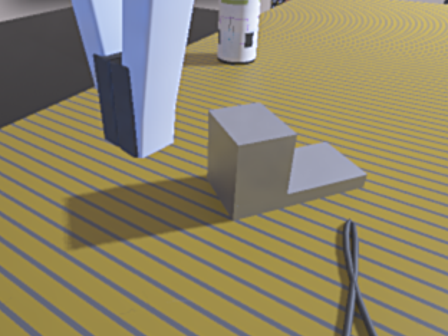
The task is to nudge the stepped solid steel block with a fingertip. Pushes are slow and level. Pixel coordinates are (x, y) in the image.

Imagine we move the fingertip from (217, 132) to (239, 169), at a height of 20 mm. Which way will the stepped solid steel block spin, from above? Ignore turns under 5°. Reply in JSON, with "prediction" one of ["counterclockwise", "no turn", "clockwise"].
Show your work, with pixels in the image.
In the image, it goes mostly down.
The center of mass is at (263, 162).
The push's line passes left of the center of mass.
Pushing down, left of the center of mass, turns it counterclockwise.
Answer: {"prediction": "counterclockwise"}
